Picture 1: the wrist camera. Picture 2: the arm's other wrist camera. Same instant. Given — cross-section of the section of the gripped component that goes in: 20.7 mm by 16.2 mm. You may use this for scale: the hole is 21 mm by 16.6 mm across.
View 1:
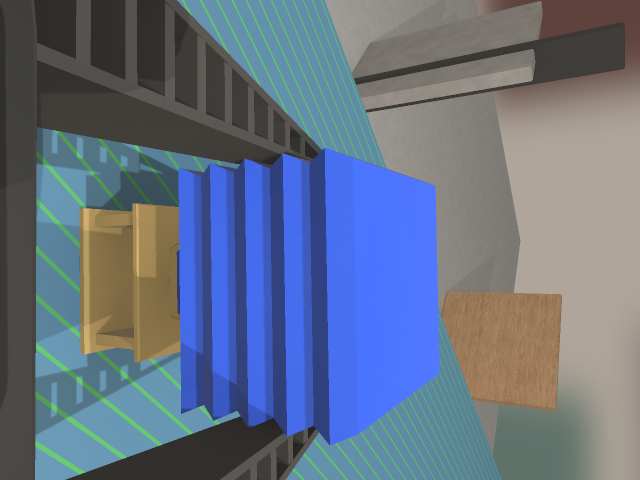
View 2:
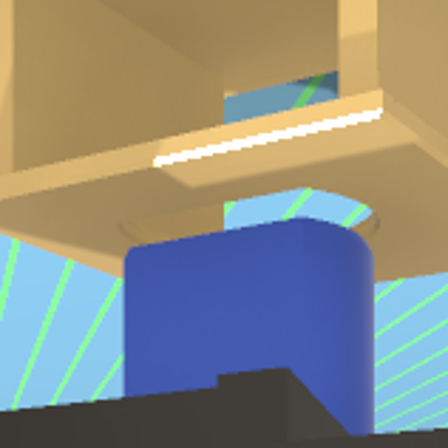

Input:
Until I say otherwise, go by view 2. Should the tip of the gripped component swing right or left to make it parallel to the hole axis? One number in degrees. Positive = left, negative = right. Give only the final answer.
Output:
0
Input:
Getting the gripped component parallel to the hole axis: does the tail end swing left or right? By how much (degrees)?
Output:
0°
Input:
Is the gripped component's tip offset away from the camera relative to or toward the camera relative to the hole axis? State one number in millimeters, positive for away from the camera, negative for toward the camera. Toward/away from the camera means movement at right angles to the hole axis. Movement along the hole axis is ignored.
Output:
0
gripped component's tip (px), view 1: x=192, y=280
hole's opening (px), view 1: x=187, y=280
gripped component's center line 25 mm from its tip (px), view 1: x=266, y=282
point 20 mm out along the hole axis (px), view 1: x=244, y=282
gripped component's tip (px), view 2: x=248, y=249
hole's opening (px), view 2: x=248, y=227
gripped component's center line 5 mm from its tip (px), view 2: x=248, y=309
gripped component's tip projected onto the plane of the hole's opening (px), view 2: x=248, y=227
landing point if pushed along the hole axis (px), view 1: x=187, y=280
